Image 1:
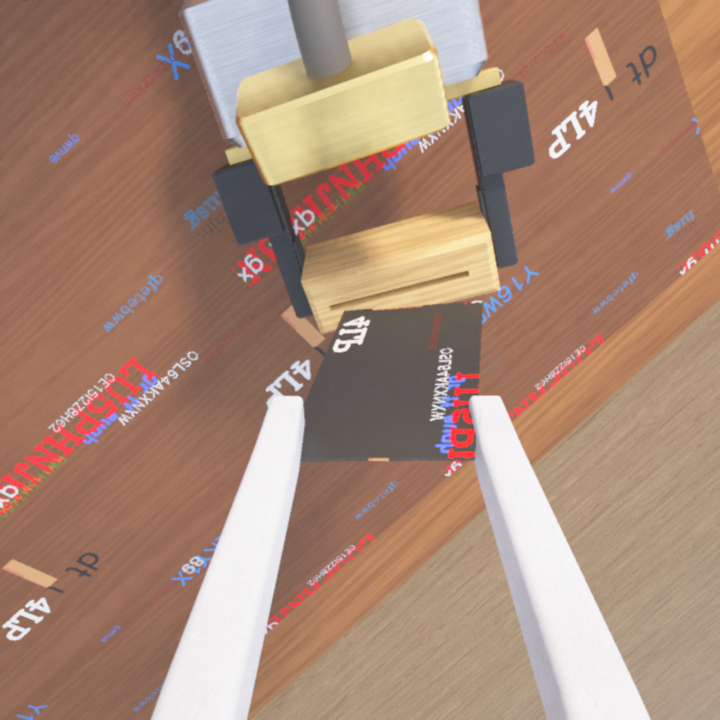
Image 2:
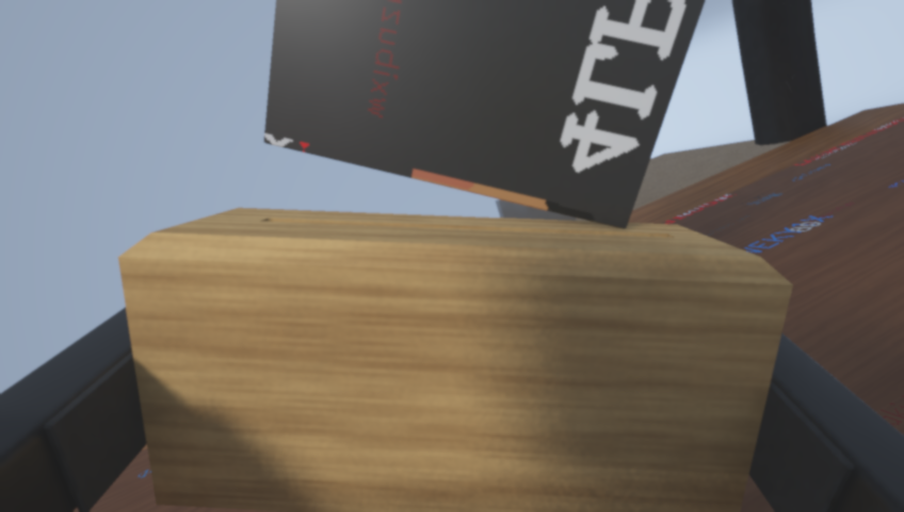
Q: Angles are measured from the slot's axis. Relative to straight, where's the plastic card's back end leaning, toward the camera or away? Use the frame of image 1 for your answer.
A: It's leaning toward the camera.

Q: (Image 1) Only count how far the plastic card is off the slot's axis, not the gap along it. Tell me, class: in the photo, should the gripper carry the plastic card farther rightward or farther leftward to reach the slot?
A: It should carry it farther leftward.

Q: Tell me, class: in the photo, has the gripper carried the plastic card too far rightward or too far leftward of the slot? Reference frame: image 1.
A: It has carried it too far rightward.

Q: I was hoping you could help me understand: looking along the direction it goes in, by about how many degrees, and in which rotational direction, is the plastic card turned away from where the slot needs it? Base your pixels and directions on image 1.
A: 5.3° clockwise

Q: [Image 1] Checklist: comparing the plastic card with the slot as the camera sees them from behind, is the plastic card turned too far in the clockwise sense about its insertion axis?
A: Yes

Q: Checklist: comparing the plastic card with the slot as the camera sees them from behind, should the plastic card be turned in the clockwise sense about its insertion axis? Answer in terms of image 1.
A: No

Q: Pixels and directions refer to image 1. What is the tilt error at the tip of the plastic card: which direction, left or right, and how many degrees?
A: Right, 10.8°

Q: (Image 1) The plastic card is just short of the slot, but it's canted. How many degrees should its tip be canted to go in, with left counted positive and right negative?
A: +10.8°

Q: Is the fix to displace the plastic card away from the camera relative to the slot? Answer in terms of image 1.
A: No

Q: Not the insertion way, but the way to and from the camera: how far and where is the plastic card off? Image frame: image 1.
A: 5 mm too far from the camera

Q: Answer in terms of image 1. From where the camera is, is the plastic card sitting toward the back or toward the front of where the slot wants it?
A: back

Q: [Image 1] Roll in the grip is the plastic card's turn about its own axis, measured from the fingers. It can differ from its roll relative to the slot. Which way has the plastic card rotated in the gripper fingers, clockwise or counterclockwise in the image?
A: Counterclockwise

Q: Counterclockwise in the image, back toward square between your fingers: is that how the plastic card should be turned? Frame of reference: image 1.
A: No

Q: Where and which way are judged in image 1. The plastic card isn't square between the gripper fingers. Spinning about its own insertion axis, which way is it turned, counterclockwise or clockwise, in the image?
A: counterclockwise
